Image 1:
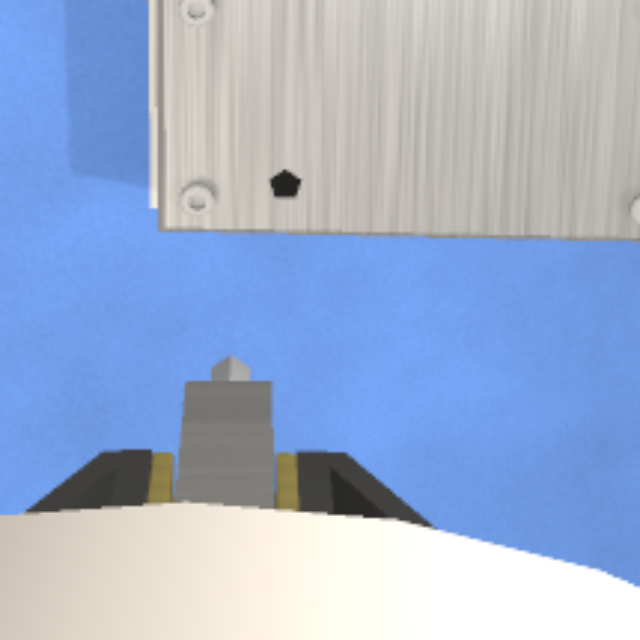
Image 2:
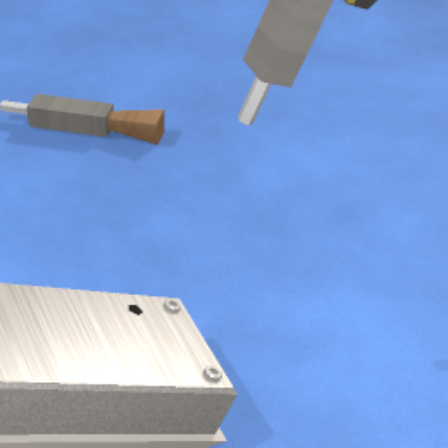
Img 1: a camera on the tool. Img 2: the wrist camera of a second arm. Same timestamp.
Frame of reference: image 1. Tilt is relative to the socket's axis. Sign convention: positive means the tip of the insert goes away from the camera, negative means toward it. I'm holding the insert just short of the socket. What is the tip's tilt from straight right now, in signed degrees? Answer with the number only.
3

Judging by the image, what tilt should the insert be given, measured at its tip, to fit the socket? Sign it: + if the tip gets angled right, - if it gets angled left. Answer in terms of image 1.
2°

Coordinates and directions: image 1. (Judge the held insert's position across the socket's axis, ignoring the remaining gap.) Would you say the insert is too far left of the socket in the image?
Yes

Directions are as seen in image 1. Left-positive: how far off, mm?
5 mm

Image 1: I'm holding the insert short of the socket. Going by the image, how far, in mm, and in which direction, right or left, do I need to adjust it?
5 mm, right

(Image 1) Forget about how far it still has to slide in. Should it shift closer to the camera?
No

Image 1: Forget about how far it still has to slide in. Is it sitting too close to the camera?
Yes

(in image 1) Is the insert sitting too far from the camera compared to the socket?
No
